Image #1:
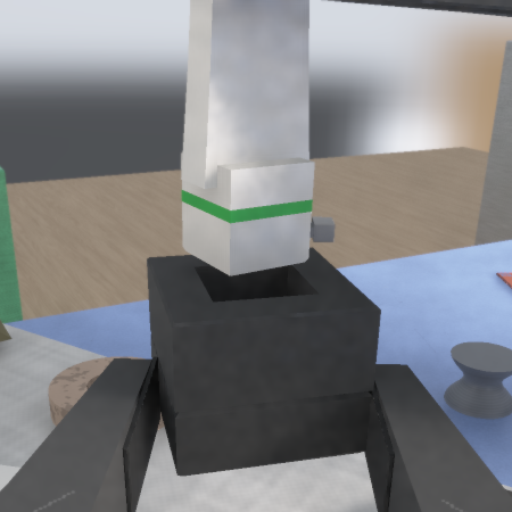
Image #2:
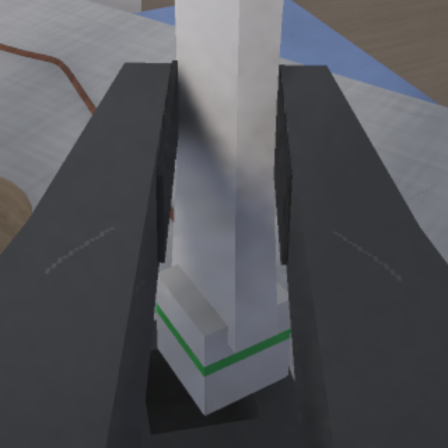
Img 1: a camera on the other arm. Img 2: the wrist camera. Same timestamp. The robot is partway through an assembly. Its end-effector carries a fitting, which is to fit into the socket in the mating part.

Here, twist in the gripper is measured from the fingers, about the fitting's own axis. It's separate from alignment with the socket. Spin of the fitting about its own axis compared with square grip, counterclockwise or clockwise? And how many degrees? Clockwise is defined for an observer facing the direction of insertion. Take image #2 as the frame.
31.5° counterclockwise
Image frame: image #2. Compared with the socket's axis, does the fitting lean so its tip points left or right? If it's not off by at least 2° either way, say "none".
none
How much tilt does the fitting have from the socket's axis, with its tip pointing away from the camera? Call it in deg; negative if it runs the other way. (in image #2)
+0.8
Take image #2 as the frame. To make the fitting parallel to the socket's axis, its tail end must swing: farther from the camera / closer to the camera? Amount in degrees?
0.8° farther
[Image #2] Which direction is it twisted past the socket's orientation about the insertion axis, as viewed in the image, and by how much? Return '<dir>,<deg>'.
counterclockwise,19.1
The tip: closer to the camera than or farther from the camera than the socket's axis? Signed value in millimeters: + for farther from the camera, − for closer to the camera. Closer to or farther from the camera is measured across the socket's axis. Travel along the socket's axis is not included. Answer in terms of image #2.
+1
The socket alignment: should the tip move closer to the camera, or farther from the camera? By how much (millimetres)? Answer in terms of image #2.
1 mm closer
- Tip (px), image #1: (244, 256)
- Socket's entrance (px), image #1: (253, 279)
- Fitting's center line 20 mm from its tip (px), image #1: (247, 120)
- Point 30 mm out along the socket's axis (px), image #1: (256, 64)
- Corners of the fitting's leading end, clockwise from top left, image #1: (185, 251), (256, 239), (305, 262), (230, 276)
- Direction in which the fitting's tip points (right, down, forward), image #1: [-0.03, 0.91, 0.42]
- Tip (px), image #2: (221, 364)
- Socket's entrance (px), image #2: (196, 383)
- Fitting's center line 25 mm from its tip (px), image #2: (223, 226)
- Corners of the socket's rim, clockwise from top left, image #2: (137, 351), (236, 337), (260, 417), (150, 435)
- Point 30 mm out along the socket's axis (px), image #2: (195, 214)
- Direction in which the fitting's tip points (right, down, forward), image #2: [0.00, 0.90, 0.43]
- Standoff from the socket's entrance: 2 mm
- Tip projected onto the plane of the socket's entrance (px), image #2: (221, 376)
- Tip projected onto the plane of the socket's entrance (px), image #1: (244, 271)
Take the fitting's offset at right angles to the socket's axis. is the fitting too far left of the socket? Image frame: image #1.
yes
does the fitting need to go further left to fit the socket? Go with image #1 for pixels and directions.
no
